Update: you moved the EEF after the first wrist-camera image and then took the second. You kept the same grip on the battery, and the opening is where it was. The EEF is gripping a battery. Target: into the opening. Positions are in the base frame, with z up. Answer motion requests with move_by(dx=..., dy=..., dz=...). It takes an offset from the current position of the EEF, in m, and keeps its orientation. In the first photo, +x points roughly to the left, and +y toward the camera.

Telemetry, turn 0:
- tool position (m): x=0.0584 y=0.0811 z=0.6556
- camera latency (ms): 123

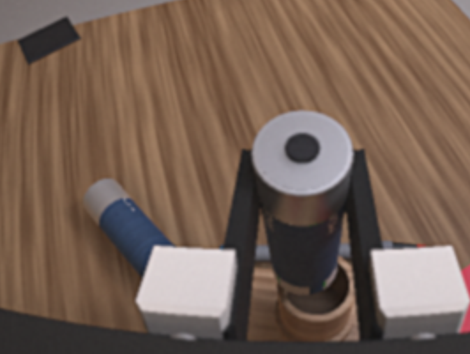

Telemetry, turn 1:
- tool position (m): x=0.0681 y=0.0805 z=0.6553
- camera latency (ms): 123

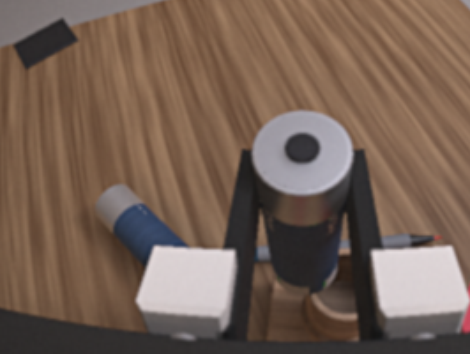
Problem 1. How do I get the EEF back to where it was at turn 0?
move_by(dx=-0.0097, dy=0.0006, dz=0.0003)
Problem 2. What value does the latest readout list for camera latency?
123 ms
